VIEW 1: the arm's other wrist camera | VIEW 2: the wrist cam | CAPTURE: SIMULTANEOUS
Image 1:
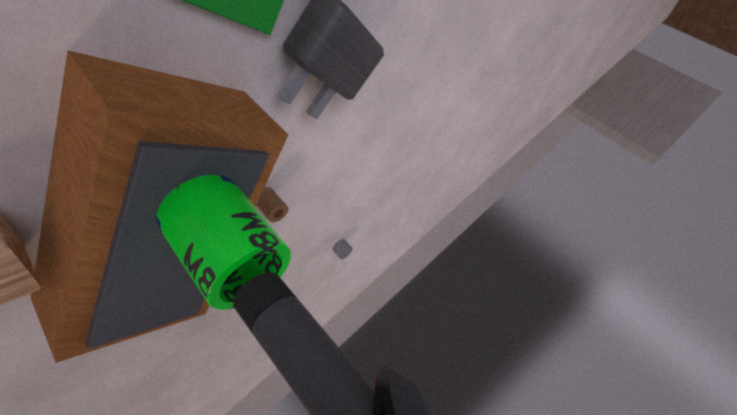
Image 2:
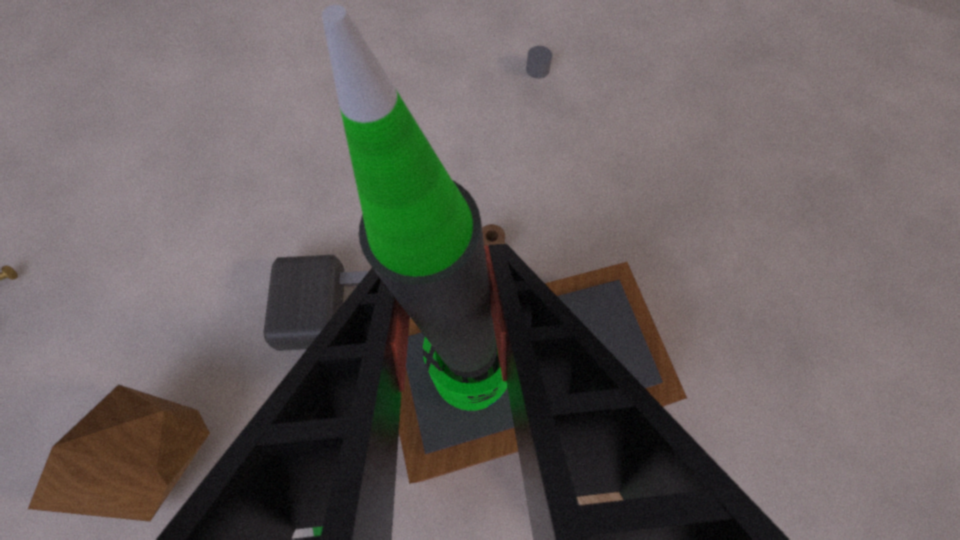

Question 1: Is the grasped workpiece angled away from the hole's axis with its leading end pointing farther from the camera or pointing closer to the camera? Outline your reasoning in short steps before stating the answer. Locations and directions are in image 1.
Leading end at (255, 290)
30 mm back along its center line: (309, 359)
If it were straight, that would be at (308, 362)
The difference has a component of 1.7 px closer to the camera
At about 0.78 px/mm, that's 1.7 / 0.78 = 2.2 mm
Its rear end leans asin(2.2 / 30) = 4° that way, so its leading end points farther from the camera
Answer: farther
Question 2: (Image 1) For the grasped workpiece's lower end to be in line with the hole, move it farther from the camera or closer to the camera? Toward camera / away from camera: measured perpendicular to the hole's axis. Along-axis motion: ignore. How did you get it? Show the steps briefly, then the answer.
Image 1: leading end at (255, 290), hole at (252, 277)
Image 2: leading end at (470, 351), hole at (470, 347)
Let g be the gap along the axis, d the offset away from image 1's camera, and s the offset to the right in image 1
s ≈ -1.5 mm
In image 1 it looks 3.9 mm out along the axis: 0.88 g + 0.47 d = 3.9
In image 2 it looks -1.1 mm out along the axis: 0.25 g + 0.76 d + 0.6 s = -1.1
Solving: g = 5.5 mm, d = -2.1 mm
Answer: farther
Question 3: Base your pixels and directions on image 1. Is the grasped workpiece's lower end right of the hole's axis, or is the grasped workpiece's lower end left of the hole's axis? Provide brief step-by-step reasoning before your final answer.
Leading end at (255, 290), hole at (252, 277)
Gap along the axis ≈ 5.5 mm
Pushed straight in, it lands at (247, 278)
Its miss has a component of 4.7 px left
Scale that way ≈ 3.13 px/mm
Offset = 4.7 / 3.13 = 1.5 mm
Answer: left
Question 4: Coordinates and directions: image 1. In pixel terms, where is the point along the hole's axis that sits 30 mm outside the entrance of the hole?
(303, 345)
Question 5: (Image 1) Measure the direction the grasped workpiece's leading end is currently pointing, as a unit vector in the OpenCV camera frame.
[-0.68, -0.59, 0.44]
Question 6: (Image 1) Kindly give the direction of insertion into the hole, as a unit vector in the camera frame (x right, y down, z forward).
[-0.66, -0.64, 0.39]
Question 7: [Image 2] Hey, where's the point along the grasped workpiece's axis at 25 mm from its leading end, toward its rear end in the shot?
(463, 333)
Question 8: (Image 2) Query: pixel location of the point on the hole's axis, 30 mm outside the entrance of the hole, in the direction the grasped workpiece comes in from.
(468, 320)
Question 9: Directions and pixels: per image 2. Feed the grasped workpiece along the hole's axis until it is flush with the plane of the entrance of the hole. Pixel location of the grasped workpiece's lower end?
(470, 355)
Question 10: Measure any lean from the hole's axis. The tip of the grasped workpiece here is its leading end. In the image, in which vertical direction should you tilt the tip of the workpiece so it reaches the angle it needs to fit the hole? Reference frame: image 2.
Down
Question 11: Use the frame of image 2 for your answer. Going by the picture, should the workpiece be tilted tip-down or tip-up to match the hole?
tip-down
